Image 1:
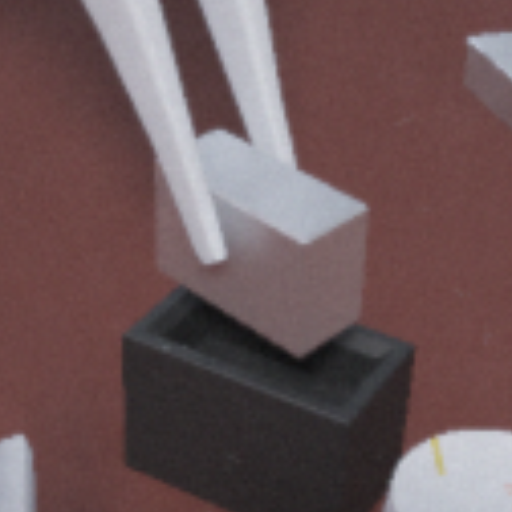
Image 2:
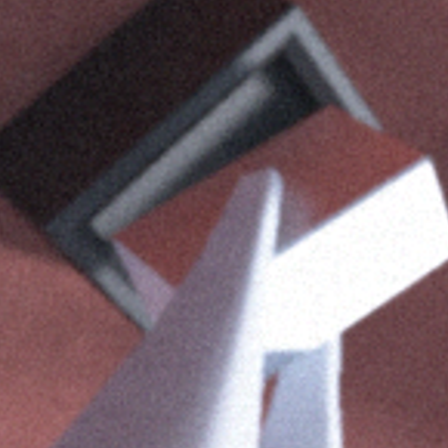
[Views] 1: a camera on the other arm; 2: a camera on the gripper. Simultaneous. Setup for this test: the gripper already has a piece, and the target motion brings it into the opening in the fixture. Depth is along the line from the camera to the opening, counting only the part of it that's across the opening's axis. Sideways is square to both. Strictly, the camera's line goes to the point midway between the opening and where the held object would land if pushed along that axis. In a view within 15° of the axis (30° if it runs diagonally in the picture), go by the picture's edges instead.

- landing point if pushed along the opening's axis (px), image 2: [214, 192]
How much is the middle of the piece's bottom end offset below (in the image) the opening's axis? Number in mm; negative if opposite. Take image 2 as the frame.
2.4
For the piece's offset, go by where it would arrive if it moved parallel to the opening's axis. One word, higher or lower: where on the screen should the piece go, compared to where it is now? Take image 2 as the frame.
higher
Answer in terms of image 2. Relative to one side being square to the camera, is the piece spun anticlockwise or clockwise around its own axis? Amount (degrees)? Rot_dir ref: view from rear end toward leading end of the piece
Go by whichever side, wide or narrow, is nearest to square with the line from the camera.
clockwise, 27.2°
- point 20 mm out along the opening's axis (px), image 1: [275, 225]
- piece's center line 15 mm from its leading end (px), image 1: [258, 211]
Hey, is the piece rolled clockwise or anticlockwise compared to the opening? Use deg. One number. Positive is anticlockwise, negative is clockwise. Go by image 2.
-14.0
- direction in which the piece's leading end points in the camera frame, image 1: [-0.01, 0.79, 0.61]
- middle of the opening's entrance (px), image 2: [228, 178]
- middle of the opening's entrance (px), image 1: [269, 338]
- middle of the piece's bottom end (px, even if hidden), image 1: [256, 295]
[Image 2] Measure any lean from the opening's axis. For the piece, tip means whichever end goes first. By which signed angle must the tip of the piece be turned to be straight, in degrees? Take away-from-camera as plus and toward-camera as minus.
+1.9°
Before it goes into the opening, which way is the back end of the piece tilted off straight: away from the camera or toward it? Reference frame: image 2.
The back end is tilted 1.9° away from the camera.
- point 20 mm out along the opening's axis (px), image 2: [315, 234]
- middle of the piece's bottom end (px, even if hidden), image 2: [242, 211]
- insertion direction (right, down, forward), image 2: [-0.62, -0.32, 0.72]
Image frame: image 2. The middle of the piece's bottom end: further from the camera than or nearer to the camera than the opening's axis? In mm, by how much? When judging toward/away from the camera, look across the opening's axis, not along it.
nearer, 0.5 mm
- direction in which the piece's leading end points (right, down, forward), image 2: [-0.64, -0.34, 0.69]
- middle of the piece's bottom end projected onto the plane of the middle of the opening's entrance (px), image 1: [255, 333]
